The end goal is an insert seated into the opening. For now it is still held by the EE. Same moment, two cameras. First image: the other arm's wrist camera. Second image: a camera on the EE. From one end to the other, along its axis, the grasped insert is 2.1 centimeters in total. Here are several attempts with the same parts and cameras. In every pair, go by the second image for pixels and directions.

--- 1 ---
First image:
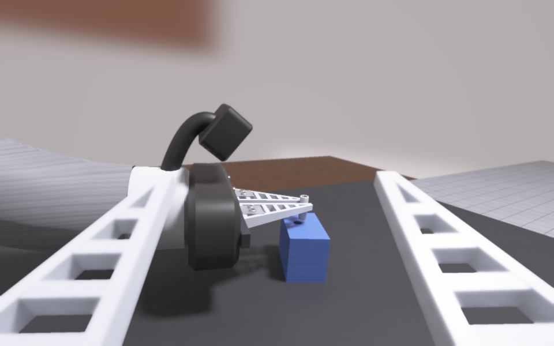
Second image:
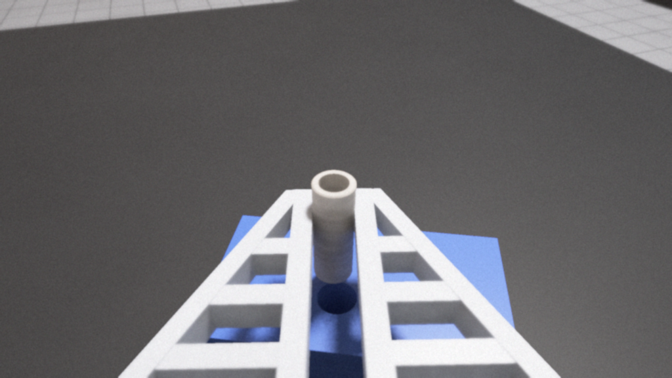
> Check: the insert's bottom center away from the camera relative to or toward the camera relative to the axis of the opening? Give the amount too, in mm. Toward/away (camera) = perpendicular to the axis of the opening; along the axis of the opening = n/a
away, 4.2 mm
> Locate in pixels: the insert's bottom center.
(333, 268)
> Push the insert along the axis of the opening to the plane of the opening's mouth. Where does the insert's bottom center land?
(333, 280)

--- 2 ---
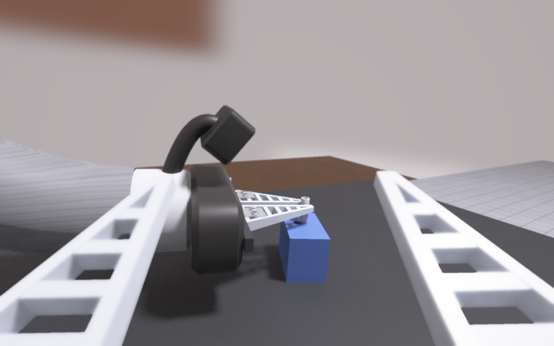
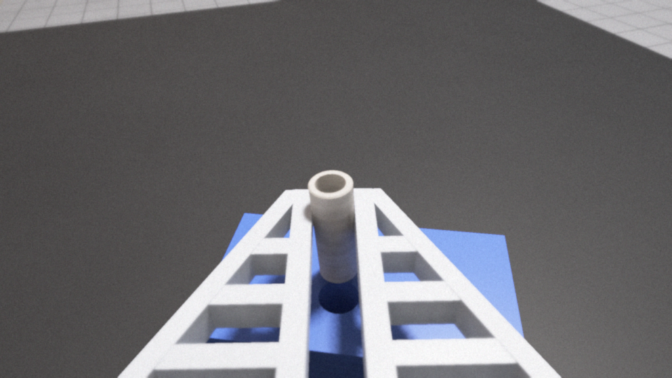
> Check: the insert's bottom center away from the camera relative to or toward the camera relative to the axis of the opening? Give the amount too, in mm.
away, 5.5 mm
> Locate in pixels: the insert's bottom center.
(338, 268)
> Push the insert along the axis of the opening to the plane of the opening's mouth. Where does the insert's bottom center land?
(339, 274)
